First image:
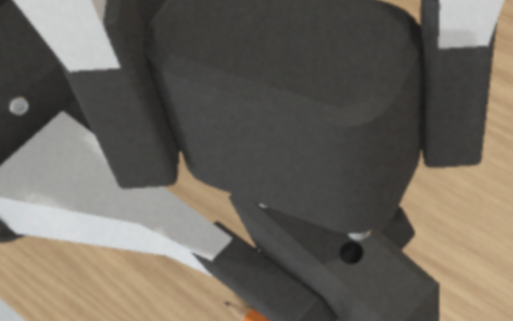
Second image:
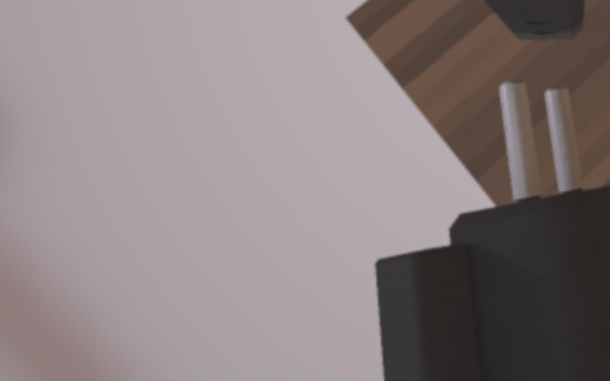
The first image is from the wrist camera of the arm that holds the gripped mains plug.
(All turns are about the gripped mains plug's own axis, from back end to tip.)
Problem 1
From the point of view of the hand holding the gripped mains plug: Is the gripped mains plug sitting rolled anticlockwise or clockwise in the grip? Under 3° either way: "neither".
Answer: clockwise
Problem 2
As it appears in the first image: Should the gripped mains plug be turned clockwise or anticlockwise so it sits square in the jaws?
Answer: anticlockwise
